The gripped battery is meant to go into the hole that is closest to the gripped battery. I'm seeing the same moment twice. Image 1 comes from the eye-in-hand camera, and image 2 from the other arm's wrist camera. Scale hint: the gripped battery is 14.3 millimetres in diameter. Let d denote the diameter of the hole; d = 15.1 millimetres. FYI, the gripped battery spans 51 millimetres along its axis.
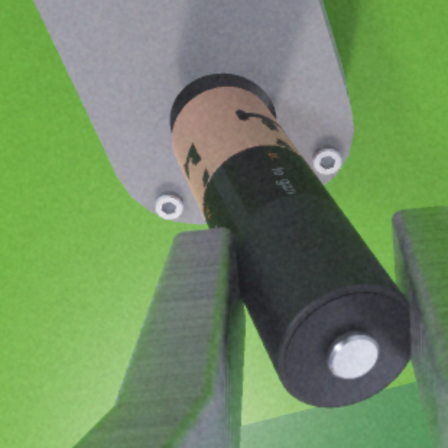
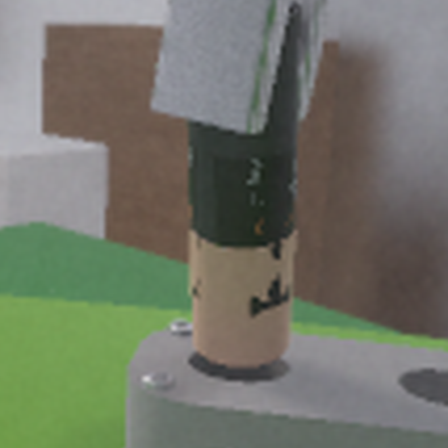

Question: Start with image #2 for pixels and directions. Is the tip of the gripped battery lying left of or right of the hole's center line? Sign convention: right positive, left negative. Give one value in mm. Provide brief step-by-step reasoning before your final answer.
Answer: Leading end at x=241, y=340, hole at x=239, y=363
Gap along the axis ≈ 3.5 mm
Pushed straight in, it lands at x=239, y=363
Its miss has a component of 0.1 px right
Scale that way ≈ 6.77 px/mm
Offset = 0.1 / 6.77 = 0.0 mm
=> 0.0

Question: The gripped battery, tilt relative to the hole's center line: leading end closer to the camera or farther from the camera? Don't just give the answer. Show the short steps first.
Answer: If it were straight, the gripped battery would be seen about 72° from end-on
It's seen about 56° from end-on
Its rear end leans 72 - 56 = 16° closer to the camera, so its leading end points farther from the camera
=> Farther

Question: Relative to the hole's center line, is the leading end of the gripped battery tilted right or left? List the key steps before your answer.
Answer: Leading end at x=241, y=340
30 mm back along its center line: x=242, y=150
If it were straight, that would be at x=256, y=136
The difference has a component of 12.7 px left
At about 7.47 px/mm, that's 12.7 / 7.47 = 1.7 mm
Its rear end leans asin(1.7 / 30) = 3° that way, so its leading end points right
=> Right
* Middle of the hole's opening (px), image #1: x=223, y=122
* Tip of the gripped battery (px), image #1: x=222, y=134
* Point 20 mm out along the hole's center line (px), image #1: x=219, y=195
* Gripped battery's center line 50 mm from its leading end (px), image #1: x=350, y=350
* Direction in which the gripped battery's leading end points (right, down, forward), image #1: [-0.30, -0.48, 0.83]
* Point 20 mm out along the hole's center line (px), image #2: x=249, y=231
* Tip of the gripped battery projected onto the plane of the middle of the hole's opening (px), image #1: x=223, y=122

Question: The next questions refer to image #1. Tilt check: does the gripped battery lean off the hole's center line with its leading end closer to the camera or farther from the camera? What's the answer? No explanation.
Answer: Farther

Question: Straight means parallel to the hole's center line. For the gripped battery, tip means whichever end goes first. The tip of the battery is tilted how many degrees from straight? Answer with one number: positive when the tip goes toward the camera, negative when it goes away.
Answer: -4°
